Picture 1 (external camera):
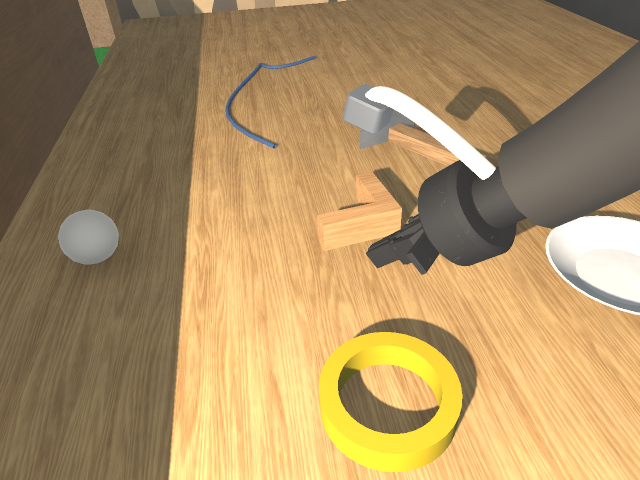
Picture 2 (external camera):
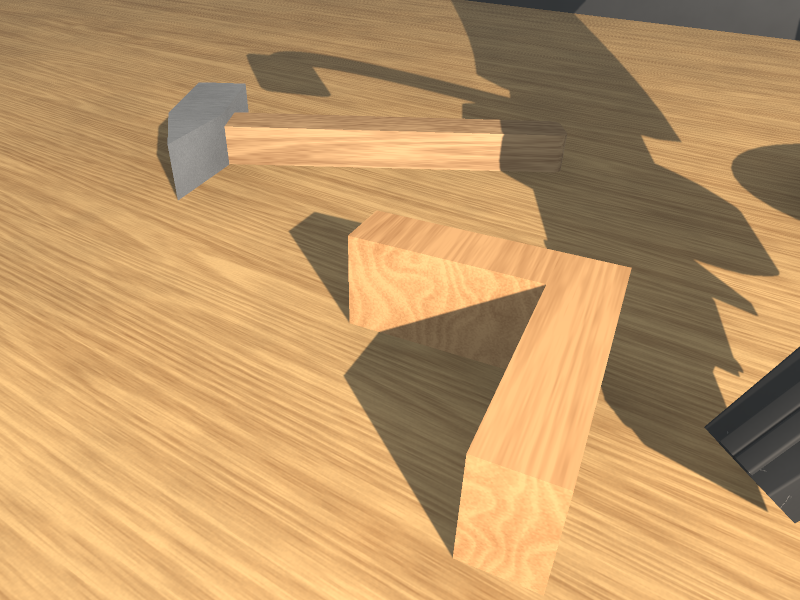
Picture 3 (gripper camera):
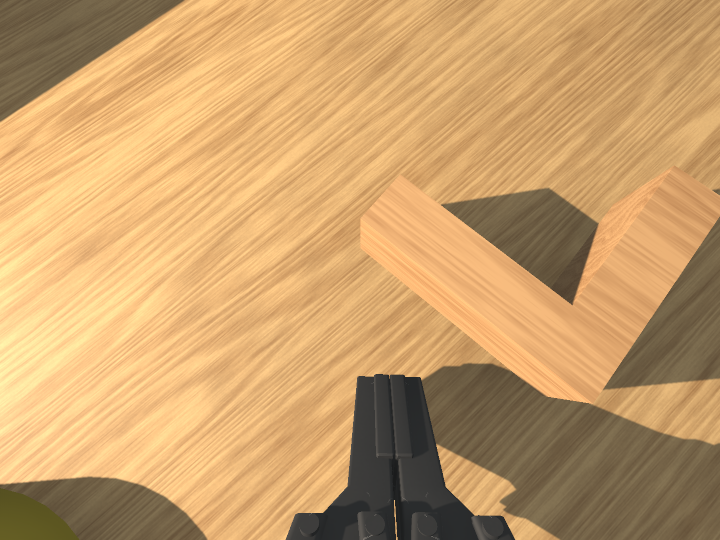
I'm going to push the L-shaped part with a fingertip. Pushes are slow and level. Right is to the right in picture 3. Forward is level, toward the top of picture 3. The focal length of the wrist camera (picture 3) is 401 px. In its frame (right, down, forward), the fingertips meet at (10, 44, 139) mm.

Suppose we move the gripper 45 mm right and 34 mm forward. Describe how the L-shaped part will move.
It slides along with almost no turn.

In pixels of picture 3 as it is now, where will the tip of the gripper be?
(508, 299)

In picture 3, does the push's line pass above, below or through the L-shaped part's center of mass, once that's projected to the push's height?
Through it
